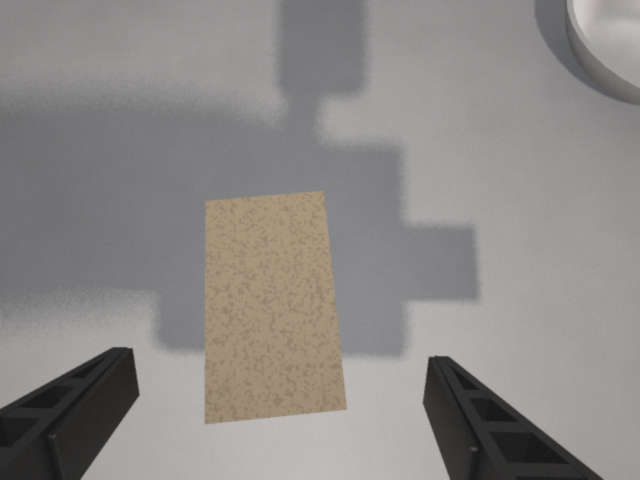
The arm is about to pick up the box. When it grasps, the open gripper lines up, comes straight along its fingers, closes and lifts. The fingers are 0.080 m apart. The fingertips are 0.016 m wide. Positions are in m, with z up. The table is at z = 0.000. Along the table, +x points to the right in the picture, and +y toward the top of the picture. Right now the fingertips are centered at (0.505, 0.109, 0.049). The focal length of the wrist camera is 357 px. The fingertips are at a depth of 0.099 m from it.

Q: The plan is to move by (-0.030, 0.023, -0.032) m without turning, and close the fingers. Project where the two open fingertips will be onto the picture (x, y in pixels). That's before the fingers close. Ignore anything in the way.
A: (108, 303) and (317, 309)

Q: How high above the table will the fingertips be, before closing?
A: 0.017 m

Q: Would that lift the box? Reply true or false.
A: false
